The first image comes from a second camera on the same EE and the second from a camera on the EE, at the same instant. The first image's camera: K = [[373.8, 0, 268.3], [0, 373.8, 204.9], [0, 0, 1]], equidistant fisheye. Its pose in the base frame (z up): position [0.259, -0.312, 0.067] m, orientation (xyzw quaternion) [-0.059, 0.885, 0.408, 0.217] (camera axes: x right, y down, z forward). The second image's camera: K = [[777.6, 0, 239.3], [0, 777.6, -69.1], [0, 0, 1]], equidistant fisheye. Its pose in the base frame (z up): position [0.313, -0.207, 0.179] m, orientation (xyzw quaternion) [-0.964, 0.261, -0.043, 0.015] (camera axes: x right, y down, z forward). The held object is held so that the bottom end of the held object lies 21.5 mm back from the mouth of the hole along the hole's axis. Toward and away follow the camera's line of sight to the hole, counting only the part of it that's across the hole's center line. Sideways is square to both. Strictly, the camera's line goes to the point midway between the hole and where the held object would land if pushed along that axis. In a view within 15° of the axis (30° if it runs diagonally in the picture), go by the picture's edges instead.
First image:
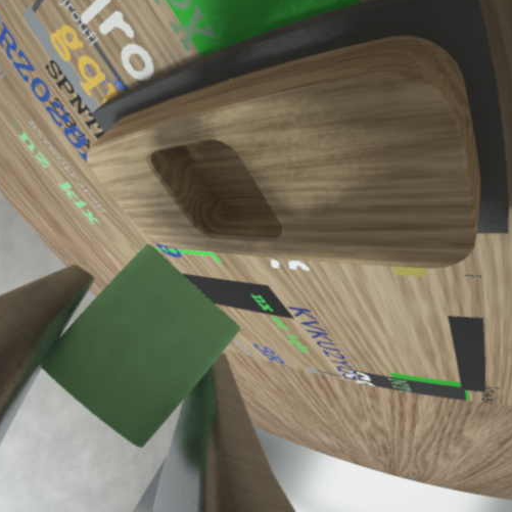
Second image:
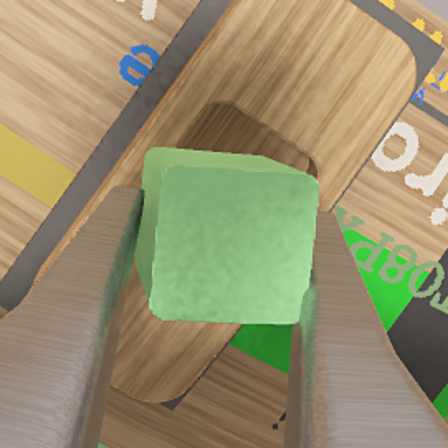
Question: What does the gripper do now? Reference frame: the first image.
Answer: Tilt the held object's back end 7.3° to the right and 8.0° toward the viewer, pivoting on its leading end. Turn it 28.5° clockwise, as seen from its back end. Shift the held object 0.007 m to the left. Then slide it straight in.
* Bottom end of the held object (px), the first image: (184, 290)
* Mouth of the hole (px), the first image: (211, 196)
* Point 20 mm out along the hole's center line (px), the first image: (161, 264)
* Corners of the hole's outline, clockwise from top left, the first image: (142, 155), (225, 138), (288, 240), (202, 235)
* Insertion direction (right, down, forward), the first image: [0.43, -0.70, 0.57]
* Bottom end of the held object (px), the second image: (203, 214)
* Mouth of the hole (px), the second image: (232, 187)
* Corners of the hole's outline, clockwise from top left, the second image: (216, 94), (327, 168), (248, 273), (137, 202)
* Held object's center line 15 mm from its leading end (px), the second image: (218, 230)
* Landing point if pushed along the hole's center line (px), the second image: (200, 182)
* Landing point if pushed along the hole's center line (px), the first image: (234, 215)

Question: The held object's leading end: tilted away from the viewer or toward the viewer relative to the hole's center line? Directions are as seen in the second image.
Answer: Away
